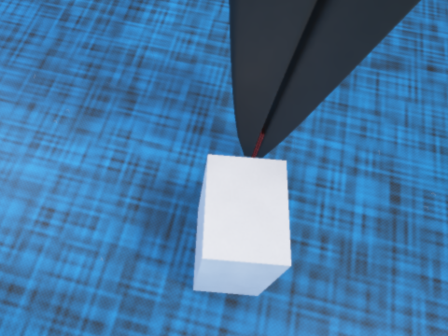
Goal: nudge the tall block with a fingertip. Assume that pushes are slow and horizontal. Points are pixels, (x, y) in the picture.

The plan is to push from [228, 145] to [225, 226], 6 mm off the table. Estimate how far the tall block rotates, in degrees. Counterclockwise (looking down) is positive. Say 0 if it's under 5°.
0
